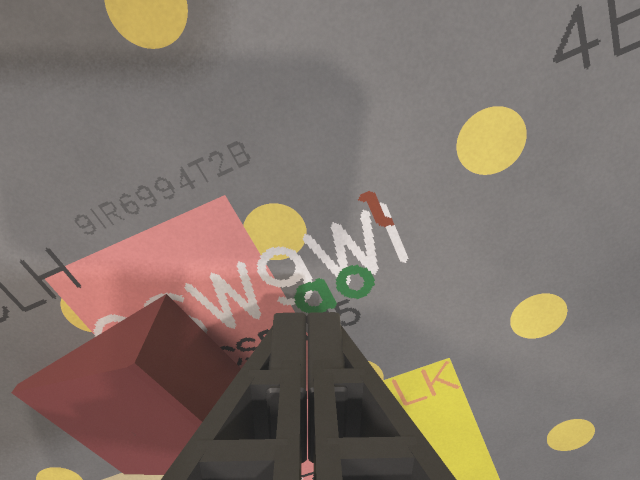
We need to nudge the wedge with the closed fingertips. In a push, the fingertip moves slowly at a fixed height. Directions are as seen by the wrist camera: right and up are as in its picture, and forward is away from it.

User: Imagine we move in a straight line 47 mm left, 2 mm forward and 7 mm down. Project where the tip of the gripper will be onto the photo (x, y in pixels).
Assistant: (91, 377)

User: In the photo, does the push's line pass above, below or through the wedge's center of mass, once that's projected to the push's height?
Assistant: Above it

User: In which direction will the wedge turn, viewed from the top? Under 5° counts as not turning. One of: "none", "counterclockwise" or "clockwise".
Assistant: counterclockwise

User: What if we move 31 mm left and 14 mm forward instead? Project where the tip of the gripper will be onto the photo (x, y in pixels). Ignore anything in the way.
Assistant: (182, 334)
